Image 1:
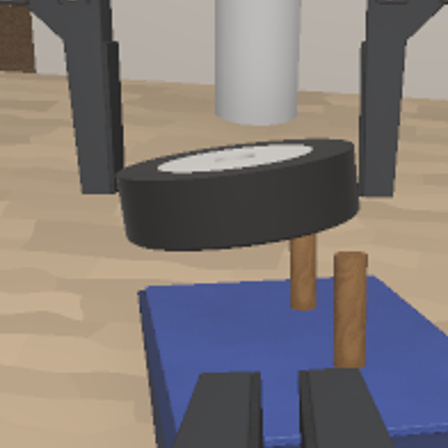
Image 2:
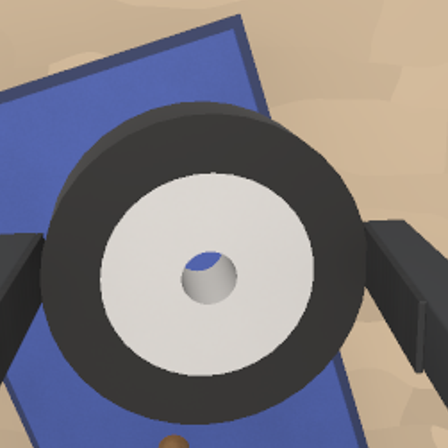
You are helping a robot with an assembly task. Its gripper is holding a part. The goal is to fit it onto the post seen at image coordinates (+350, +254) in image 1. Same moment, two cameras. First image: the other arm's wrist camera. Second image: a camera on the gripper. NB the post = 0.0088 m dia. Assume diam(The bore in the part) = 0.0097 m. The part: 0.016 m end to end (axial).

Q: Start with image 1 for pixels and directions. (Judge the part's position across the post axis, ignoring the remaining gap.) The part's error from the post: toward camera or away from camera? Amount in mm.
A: Toward camera, 16.5 mm.
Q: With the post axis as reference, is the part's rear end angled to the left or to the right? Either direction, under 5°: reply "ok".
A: Left
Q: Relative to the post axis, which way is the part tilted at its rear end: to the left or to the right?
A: Left
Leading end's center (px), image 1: (244, 222)
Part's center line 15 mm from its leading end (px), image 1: (235, 161)
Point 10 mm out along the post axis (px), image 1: (351, 217)
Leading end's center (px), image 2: (198, 247)
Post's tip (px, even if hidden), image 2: (82, 312)
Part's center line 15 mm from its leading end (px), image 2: (208, 276)
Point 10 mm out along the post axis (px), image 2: (74, 334)
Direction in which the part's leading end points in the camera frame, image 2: [-0.14, -0.25, 0.96]
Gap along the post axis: 11.5 mm
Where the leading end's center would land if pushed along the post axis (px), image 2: (198, 227)
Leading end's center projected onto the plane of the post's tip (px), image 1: (244, 268)
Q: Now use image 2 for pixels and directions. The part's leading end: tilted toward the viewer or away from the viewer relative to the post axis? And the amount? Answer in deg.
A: Away, 3°
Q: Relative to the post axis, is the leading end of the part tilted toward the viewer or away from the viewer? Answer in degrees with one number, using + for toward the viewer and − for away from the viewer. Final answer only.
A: -3
